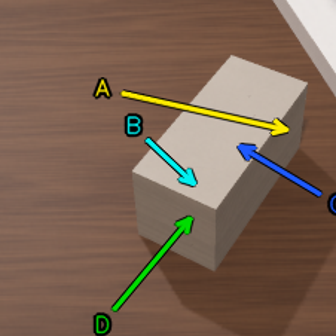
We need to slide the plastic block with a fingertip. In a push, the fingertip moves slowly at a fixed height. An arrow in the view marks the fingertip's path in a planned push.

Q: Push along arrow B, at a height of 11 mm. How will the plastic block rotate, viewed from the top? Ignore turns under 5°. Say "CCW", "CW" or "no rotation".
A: CCW
